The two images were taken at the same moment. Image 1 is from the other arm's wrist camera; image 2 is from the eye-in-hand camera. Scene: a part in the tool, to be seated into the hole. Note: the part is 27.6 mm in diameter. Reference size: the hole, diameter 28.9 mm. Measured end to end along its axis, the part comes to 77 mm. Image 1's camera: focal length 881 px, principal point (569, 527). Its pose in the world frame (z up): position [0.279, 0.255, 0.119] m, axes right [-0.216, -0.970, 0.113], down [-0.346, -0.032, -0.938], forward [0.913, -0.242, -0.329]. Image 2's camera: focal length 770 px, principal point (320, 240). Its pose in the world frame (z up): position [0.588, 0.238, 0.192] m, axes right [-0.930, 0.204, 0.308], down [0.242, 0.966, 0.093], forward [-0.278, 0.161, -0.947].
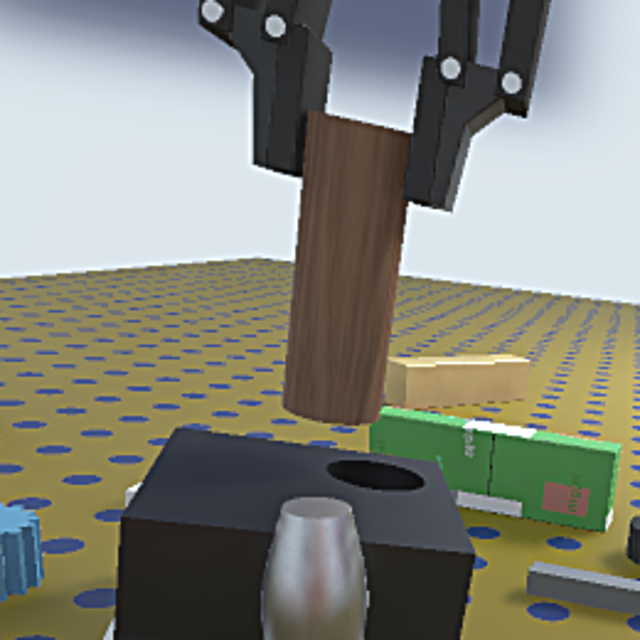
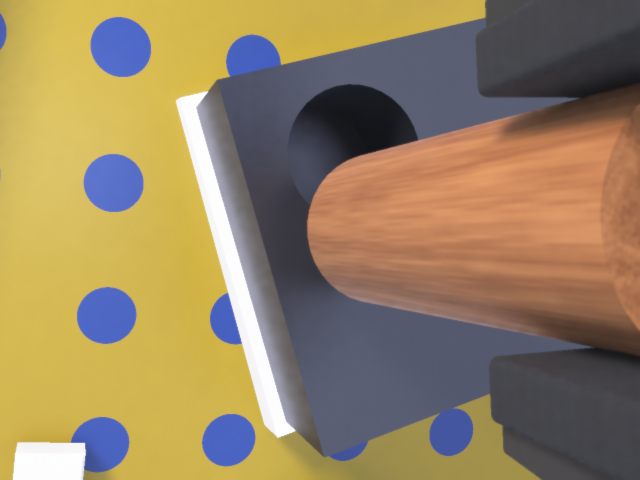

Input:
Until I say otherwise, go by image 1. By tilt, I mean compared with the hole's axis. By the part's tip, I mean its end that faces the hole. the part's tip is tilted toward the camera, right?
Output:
no

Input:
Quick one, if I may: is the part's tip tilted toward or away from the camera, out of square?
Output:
Away

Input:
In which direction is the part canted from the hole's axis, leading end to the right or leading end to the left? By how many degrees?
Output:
Right, 1°

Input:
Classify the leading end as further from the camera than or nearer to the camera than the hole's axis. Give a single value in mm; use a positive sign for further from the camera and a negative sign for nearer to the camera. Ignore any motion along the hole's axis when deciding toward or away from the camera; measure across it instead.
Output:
5

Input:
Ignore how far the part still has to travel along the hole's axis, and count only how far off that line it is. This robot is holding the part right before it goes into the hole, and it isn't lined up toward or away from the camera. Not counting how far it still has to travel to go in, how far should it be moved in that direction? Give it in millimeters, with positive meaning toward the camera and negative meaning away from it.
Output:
+5 mm
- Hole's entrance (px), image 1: (376, 475)
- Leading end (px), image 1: (331, 410)
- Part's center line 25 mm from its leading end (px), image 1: (341, 324)
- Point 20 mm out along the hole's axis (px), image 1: (386, 408)
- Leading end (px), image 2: (377, 228)
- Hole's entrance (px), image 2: (355, 154)
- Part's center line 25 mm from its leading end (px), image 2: (443, 226)
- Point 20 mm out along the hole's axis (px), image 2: (391, 142)
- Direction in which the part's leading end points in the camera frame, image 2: [-0.34, 0.00, 0.94]
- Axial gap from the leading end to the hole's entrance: 16 mm
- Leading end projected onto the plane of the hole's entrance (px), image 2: (349, 229)
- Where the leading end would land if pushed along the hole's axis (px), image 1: (324, 463)

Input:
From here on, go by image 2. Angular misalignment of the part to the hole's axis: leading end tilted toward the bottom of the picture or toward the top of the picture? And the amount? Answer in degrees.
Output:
Up, 1°
